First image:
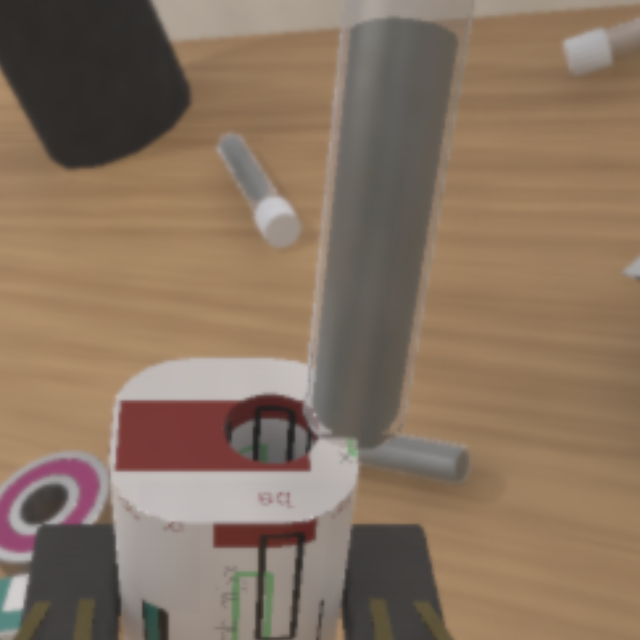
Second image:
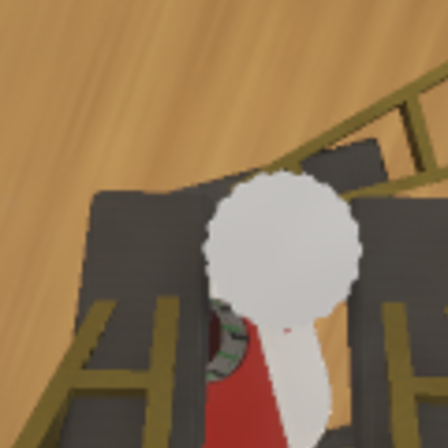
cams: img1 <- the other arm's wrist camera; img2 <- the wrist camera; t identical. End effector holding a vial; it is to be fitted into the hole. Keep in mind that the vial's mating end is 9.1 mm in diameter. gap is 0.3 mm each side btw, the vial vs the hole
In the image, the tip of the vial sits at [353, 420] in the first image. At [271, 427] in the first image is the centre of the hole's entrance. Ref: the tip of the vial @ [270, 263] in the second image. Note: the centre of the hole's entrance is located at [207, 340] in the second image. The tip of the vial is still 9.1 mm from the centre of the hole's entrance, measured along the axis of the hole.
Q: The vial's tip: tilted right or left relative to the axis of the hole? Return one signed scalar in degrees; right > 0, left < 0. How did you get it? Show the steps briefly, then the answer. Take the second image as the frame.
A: Tip at [270, 263]
50 mm back along its center line: [279, 253]
If it were straight, that would be at [355, 251]
The difference has a component of 75.5 px left
At about 12.32 px/mm, that's 75.5 / 12.32 = 6.1 mm
Its tail end leans asin(6.1 / 50) = 7° that way, so its tip points right
So: +7
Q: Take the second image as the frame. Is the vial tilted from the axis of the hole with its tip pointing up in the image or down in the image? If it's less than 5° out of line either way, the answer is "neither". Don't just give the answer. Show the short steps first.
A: Tip at [270, 263]
50 mm back along its center line: [279, 253]
If it were straight, that would be at [355, 251]
The difference has a component of 2.6 px down in the image
At about 12.58 px/mm, that's 2.6 / 12.58 = 0.2 mm
Its tail end leans asin(0.2 / 50) = 0° that way
So: neither
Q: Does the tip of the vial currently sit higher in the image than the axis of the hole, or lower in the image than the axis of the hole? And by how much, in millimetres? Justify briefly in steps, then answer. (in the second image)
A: Tip at [270, 263], hole at [207, 340]
Gap along the axis ≈ 9.1 mm
Pushed straight in, it lands at [259, 264]
Its miss has a component of 75.6 px up in the image
Scale that way ≈ 8.86 px/mm
Offset = 75.6 / 8.86 = 8.5 mm
So: 8.5 mm higher
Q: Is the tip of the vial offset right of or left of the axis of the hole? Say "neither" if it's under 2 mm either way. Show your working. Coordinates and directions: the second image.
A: Tip at [270, 263], hole at [207, 340]
Gap along the axis ≈ 9.1 mm
Pushed straight in, it lands at [259, 264]
Its miss has a component of 51.9 px right
Scale that way ≈ 8.69 px/mm
Offset = 51.9 / 8.69 = 6.0 mm
So: right
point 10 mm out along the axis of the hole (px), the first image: [275, 353]
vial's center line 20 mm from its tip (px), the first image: [379, 223]
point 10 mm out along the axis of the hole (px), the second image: [216, 342]
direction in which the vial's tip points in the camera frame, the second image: [-0.01, 0.15, 0.99]
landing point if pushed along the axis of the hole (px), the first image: [345, 487]
